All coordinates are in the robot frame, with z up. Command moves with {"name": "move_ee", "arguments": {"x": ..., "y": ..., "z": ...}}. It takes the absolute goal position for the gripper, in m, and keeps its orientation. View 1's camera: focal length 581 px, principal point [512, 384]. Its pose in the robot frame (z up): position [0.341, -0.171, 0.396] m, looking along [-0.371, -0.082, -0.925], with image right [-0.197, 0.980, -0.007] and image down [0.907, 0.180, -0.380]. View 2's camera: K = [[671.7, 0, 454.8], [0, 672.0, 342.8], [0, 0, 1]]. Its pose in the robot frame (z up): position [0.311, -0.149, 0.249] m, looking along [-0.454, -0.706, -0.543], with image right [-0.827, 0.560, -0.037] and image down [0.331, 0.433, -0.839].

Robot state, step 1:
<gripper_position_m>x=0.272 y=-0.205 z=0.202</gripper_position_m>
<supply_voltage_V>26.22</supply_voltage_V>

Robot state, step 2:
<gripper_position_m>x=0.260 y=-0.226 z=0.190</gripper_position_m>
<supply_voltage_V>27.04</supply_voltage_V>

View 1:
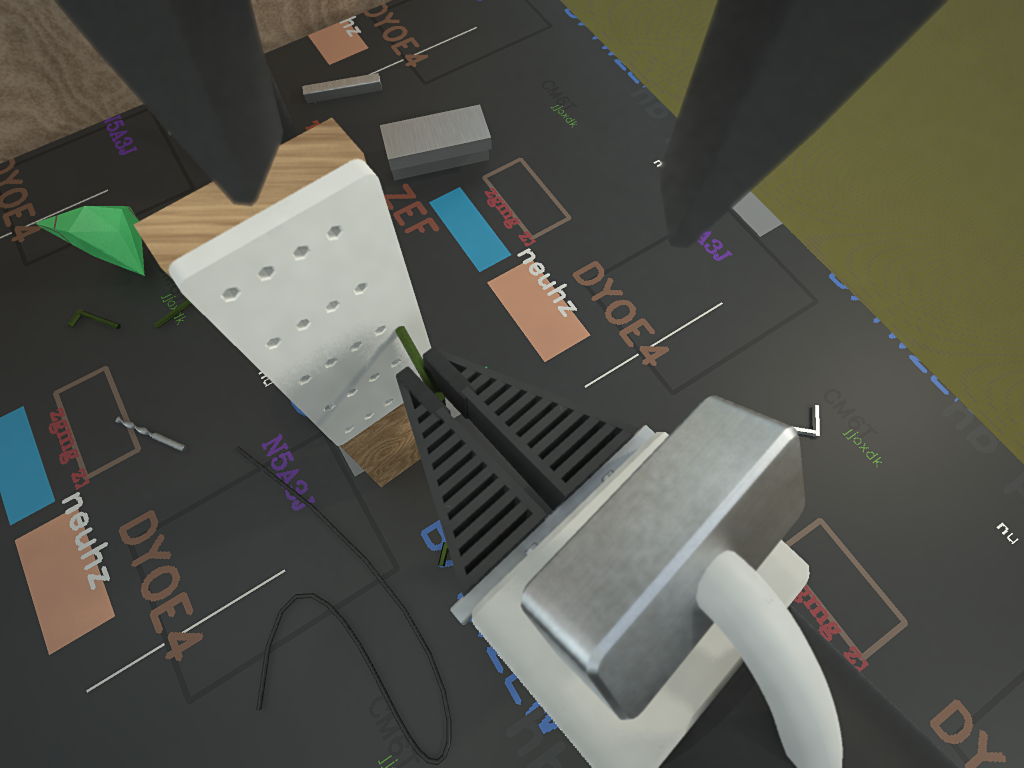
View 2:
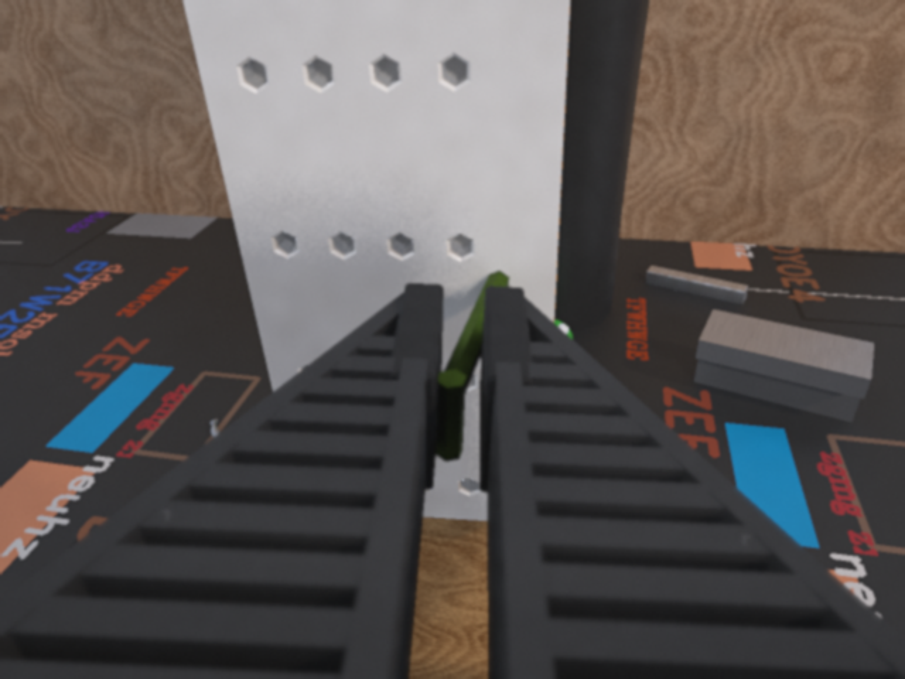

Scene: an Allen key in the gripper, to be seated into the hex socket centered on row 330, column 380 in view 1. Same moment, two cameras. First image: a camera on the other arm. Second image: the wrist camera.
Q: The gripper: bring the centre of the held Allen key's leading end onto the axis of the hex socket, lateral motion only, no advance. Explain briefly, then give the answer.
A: Now at x=0.260 y=-0.226 z=0.190
Move by x=0.005 y=-0.005 z=0.006
x: 0.260 + 0.005 = 0.265
y: -0.226 - 0.005 = -0.231
z: 0.190 + 0.006 = 0.196
So: {"name": "move_ee", "arguments": {"x": 0.265, "y": -0.231, "z": 0.196}}
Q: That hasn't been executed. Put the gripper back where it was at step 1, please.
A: {"name": "move_ee", "arguments": {"x": 0.272, "y": -0.205, "z": 0.202}}
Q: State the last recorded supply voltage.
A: 27.04 V
